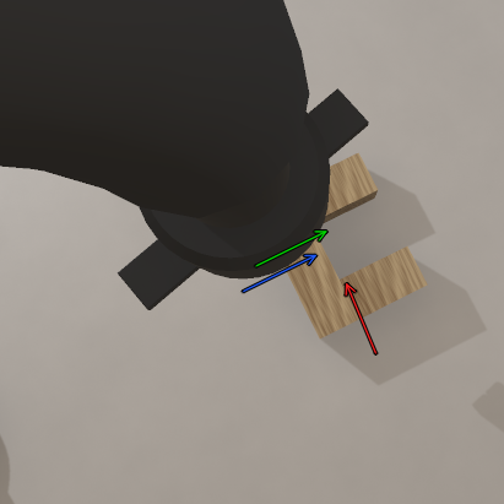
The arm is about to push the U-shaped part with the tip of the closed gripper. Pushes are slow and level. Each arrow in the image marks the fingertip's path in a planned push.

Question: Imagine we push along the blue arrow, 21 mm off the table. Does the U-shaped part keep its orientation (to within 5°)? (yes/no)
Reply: yes
